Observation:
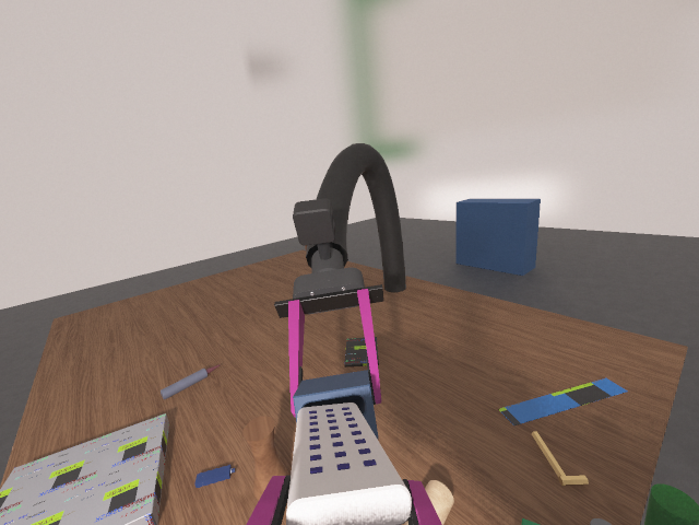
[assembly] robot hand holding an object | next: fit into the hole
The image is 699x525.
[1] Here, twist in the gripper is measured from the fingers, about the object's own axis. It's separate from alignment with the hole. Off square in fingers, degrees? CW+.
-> -6°
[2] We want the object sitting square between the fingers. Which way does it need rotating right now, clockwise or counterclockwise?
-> It needs rotating clockwise, by 6°.
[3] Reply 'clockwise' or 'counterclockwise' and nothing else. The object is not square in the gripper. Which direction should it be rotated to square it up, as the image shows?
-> clockwise
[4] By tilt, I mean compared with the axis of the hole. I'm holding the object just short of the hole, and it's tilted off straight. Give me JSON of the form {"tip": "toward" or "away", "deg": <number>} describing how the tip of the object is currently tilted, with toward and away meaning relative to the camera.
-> {"tip": "away", "deg": 8}
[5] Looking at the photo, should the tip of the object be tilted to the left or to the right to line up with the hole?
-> To the right.
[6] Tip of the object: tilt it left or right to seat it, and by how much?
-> Right by 7°
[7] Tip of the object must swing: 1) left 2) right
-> 2
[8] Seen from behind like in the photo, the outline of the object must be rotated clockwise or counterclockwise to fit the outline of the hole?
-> counterclockwise
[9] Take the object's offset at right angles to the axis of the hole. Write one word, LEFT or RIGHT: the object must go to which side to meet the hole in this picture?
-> RIGHT
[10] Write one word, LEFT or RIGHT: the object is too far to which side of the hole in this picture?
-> LEFT
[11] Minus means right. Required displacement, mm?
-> -3 mm
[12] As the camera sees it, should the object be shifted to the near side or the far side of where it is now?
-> the near side
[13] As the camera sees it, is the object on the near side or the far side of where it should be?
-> the far side
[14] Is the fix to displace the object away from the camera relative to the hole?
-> No
